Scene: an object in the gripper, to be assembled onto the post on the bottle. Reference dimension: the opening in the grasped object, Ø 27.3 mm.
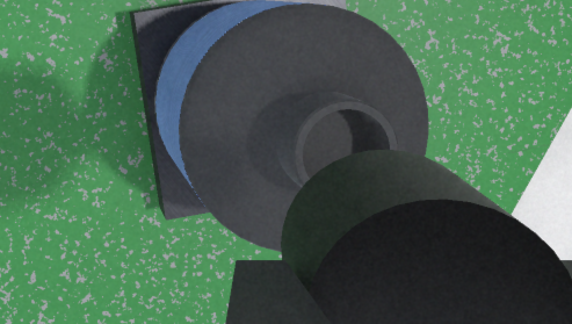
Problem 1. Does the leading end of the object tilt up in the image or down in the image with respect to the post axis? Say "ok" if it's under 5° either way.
ok

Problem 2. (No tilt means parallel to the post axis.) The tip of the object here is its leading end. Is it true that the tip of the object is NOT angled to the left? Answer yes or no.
yes

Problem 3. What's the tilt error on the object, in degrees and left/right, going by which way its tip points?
12° right

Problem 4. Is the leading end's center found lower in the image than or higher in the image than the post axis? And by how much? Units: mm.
0.5 mm higher

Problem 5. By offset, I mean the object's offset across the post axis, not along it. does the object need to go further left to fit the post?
no

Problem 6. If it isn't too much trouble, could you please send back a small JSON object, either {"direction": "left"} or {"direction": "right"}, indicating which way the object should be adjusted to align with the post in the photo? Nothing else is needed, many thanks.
{"direction": "right"}
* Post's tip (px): (346, 153)
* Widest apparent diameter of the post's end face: 105 px
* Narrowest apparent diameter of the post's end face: 99 px
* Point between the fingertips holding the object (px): (400, 274)
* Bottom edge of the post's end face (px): (345, 204)
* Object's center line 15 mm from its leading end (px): (414, 291)
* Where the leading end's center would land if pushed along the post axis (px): (263, 152)
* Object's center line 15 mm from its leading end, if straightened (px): (438, 291)
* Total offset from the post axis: 20.2 mm
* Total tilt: 12°
